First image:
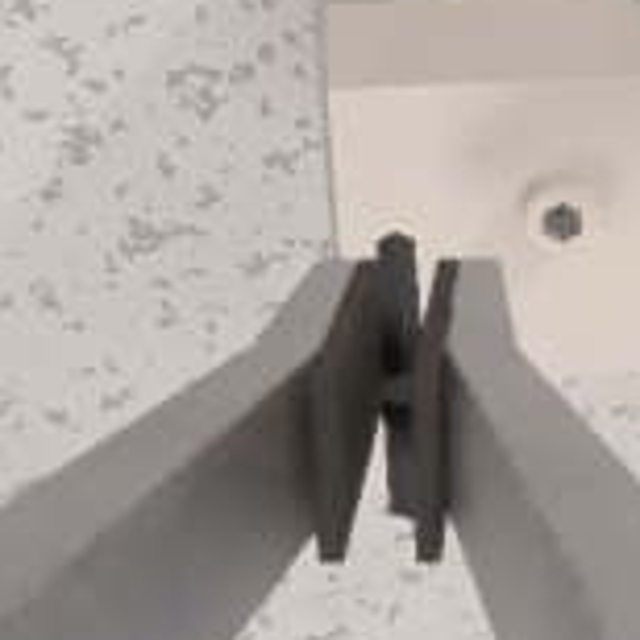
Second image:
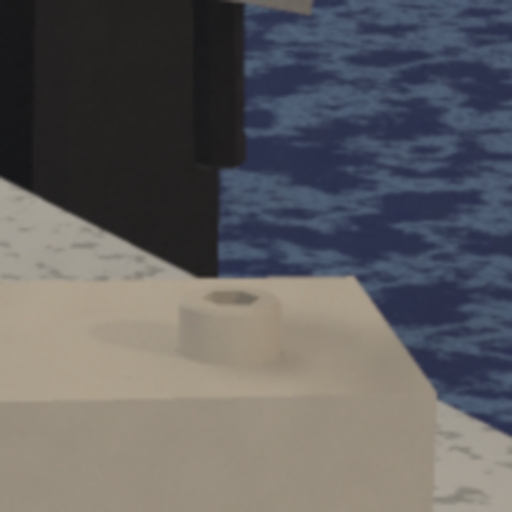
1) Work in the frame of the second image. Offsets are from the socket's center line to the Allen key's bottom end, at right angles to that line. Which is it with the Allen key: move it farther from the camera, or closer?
Move it closer to the camera, 20.3 mm.
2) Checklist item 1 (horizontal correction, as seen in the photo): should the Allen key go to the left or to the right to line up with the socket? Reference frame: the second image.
Right
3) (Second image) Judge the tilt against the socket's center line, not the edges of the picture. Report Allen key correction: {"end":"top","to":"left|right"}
{"end":"top","to":"right"}
